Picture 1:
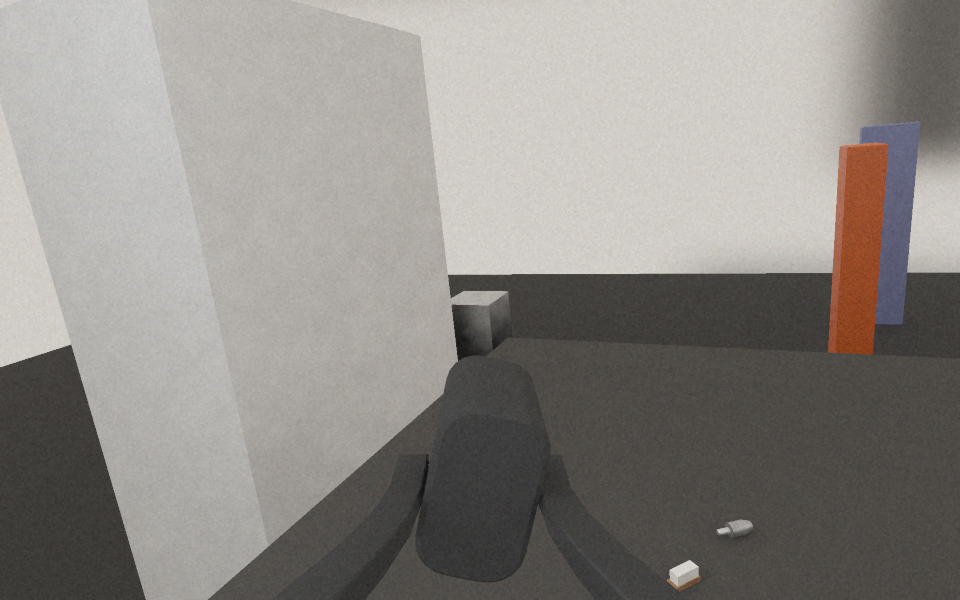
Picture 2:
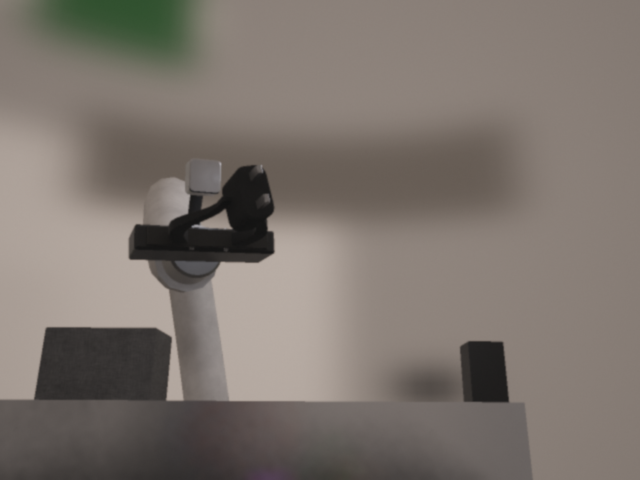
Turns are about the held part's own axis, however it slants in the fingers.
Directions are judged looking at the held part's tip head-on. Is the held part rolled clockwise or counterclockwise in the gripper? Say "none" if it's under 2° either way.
counterclockwise
